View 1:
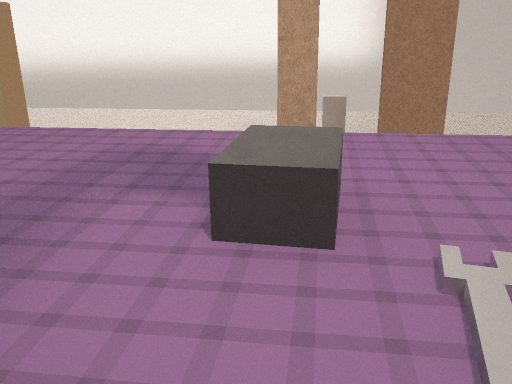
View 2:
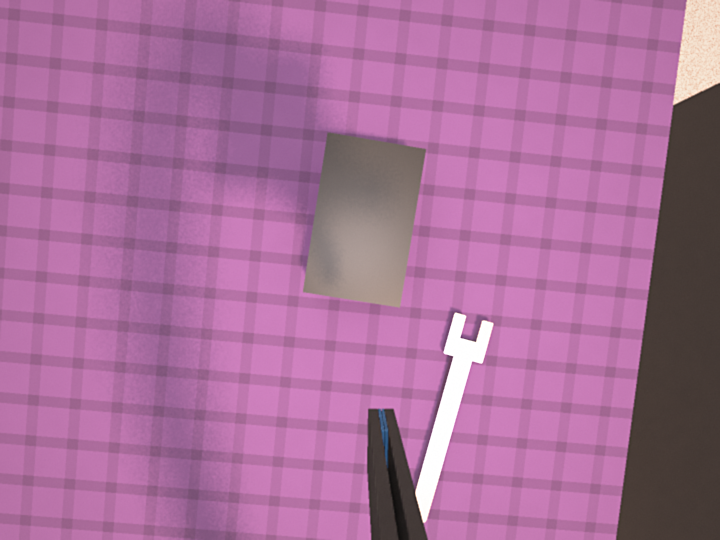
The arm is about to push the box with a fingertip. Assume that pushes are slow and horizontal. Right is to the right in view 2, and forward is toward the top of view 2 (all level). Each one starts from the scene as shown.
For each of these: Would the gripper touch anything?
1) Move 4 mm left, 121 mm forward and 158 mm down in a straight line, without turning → Yes
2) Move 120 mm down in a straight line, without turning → No
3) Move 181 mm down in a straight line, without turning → Yes
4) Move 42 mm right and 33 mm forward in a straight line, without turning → No
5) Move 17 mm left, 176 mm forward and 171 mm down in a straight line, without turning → Yes
